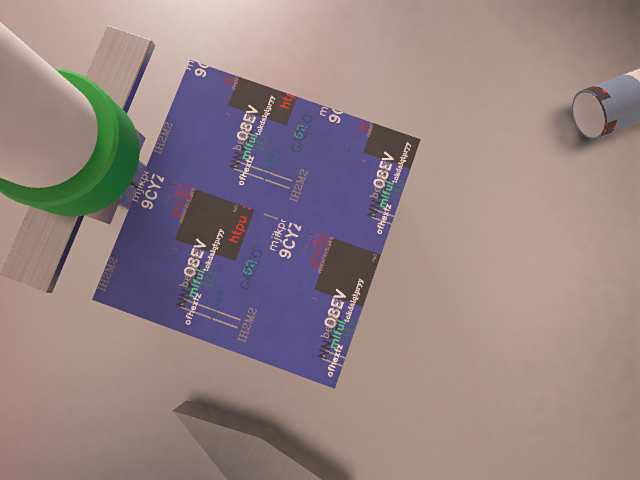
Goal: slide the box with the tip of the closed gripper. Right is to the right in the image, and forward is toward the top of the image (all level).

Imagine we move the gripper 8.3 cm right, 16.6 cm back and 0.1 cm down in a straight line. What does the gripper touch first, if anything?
The box
